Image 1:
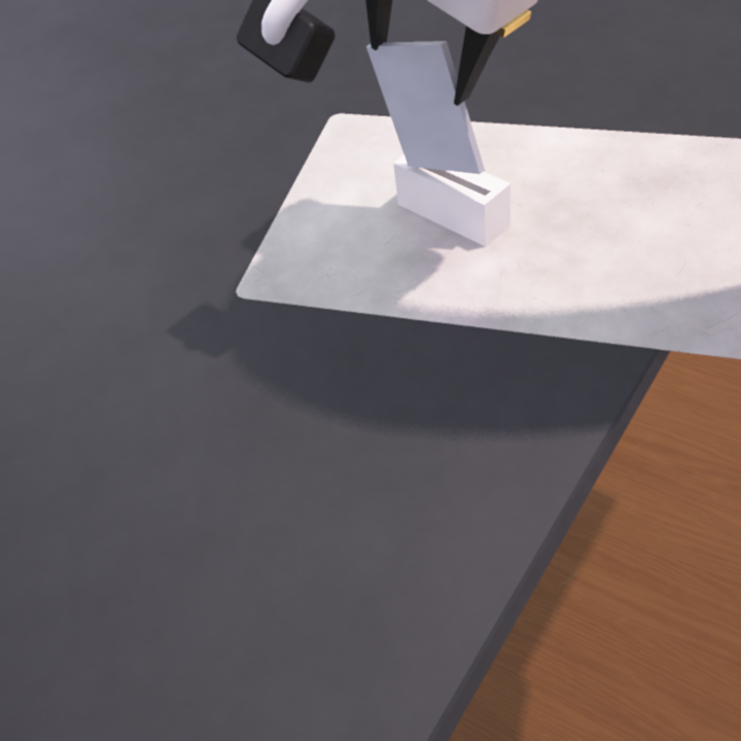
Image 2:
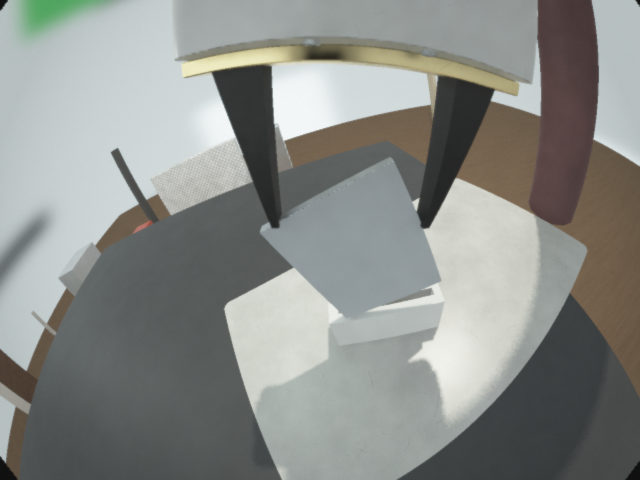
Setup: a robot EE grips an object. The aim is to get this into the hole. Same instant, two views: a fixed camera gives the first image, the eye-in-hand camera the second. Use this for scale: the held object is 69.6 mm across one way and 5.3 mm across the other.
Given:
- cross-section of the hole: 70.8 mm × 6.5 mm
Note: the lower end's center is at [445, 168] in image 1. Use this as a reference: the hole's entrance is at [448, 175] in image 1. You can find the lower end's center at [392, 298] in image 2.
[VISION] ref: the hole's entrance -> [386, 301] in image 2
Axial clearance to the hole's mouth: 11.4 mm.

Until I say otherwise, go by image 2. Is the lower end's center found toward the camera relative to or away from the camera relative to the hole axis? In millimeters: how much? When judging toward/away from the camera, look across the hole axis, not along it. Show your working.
Image 2: lower end at [392, 298], hole at [386, 301]
Image 1: lower end at [445, 168], hole at [448, 175]
Let g be the gap along the axis, d the offset away from image 2's camera, and s the offset to the right in image 2
s ≈ 4.1 mm
In image 2 it looks 1.3 mm out along the axis: 0.57 g + 0.82 d - 0.02 s = 1.3
In image 1 it looks 5.0 mm out along the axis: 0.81 g + 0.39 d - 0.45 s = 5.0
Solving: g = 11.5 mm, d = -6.3 mm
Final answer: 6.3 mm toward
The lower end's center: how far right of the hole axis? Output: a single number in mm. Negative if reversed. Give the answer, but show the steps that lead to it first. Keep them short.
Lower end at [392, 298], hole at [386, 301]
Gap along the axis ≈ 11.4 mm
Pushed straight in, it lands at [392, 307]
Its miss has a component of 5.8 px right
Scale that way ≈ 1.4 px/mm
Offset = 5.8 / 1.4 = 4.1 mm
Final answer: 4.1
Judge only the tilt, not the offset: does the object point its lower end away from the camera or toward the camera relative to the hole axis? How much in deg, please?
2° away
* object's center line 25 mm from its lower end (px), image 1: [434, 135]
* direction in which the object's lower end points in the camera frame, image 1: [0.33, 0.77, 0.55]
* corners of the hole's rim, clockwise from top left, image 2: [338, 306], [431, 287], [434, 294], [338, 313]
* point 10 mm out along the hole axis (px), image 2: [385, 293]
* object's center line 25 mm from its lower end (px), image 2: [378, 278]
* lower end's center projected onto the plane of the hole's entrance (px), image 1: [446, 182]
